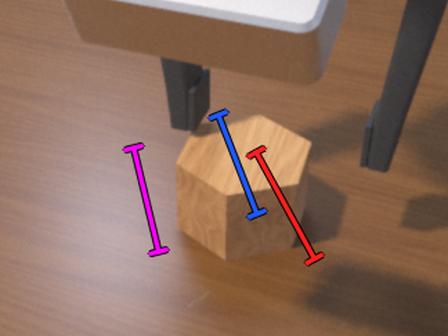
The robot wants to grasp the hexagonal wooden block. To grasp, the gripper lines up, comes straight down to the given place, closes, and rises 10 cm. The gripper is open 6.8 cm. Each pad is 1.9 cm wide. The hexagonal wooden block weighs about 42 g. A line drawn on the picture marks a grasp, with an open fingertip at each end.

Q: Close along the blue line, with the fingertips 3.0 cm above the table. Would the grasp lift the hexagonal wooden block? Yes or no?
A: Yes
